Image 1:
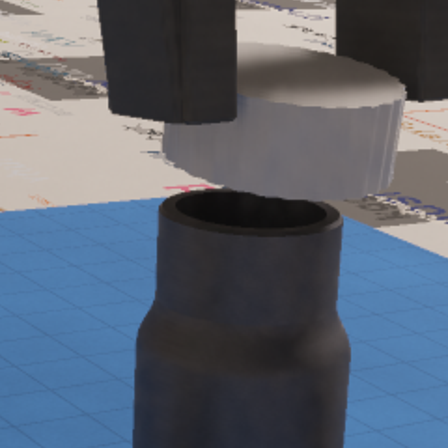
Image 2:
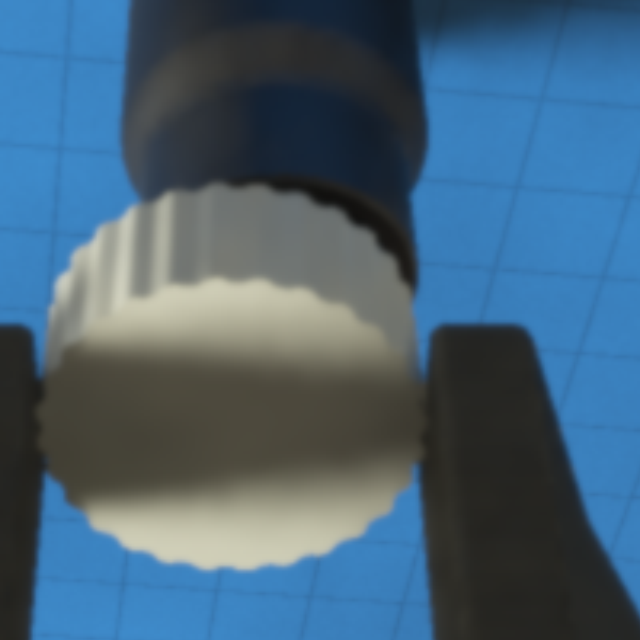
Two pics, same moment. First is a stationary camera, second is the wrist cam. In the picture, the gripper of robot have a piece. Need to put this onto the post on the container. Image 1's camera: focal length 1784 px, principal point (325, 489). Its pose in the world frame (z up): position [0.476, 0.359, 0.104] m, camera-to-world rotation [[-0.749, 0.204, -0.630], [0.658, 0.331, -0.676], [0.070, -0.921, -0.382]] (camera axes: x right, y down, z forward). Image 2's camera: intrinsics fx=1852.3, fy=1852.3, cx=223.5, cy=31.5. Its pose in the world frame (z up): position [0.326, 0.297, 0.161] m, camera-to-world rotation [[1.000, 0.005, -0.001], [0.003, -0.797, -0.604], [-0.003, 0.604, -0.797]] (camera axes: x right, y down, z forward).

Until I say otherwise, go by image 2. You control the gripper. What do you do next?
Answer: Swing the piece's tail end 6° to the far side, pivoting on its leading end. Move the piece 3.9 mm right. Then slide it straight on.
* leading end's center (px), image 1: (277, 162)
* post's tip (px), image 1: (251, 209)
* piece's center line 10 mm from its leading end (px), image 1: (287, 86)
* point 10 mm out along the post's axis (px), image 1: (255, 131)
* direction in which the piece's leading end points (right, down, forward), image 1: [-0.14, 0.88, 0.45]
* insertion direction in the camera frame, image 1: [-0.07, 0.92, 0.38]
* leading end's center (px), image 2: (232, 332)
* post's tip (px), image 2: (278, 283)
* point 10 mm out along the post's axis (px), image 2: (280, 371)
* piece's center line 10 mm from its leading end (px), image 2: (231, 417)
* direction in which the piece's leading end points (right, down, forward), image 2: [0.01, -0.52, 0.86]
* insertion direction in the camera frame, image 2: [0.00, -0.60, 0.80]
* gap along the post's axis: 5.8 mm
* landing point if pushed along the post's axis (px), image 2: (232, 282)
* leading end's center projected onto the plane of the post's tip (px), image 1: (274, 205)
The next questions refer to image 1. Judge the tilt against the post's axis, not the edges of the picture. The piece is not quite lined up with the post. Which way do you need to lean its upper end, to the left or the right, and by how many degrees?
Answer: To the left, 4°
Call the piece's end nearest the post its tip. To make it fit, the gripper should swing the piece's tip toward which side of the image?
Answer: Right
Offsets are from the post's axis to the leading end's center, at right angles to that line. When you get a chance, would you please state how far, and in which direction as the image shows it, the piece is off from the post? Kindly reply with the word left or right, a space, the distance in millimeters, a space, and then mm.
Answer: right 3.0 mm
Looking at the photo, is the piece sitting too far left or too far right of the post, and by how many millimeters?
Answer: Too far right, 3.0 mm
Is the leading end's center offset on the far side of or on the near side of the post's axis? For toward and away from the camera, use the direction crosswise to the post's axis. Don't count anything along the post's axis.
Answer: far side
